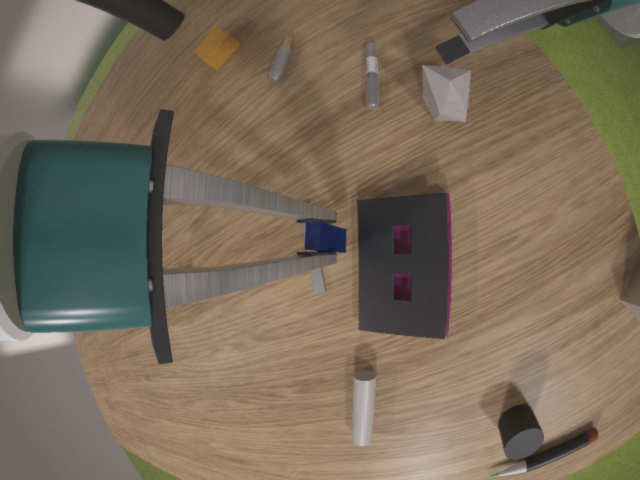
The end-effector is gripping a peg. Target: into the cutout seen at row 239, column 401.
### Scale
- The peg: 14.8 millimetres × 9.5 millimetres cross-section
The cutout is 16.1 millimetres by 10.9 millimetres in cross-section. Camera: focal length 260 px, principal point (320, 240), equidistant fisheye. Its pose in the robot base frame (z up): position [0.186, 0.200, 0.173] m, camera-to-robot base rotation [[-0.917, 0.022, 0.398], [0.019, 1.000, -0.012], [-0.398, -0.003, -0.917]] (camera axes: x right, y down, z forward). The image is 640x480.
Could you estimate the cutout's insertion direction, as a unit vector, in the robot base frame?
[-0.15, 0.00, -0.99]

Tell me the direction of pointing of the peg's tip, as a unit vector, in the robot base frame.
[-0.15, 0.09, -0.98]

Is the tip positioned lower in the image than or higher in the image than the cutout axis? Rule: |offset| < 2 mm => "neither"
neither

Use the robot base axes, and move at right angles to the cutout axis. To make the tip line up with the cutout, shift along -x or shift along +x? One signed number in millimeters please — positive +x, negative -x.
-37

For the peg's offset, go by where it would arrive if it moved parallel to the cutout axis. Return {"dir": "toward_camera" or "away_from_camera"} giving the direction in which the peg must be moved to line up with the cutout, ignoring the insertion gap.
{"dir": "toward_camera"}

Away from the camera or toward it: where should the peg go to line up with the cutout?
Toward it

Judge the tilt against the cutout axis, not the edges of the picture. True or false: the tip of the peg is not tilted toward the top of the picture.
True

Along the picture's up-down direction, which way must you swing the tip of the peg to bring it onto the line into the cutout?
Upward
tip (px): (339, 241)
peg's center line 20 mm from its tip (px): (322, 237)
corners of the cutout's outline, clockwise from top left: (393, 226), (410, 225), (410, 252), (393, 252)
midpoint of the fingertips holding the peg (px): (328, 237)
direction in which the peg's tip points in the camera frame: [0.53, 0.09, 0.84]

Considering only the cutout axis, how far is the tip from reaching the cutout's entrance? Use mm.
Unclear when looking along the axis: roughly 5 to 22 mm. A look from the side would settle it.
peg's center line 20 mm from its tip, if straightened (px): (322, 241)
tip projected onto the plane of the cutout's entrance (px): (347, 240)
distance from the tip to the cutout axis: 37 mm
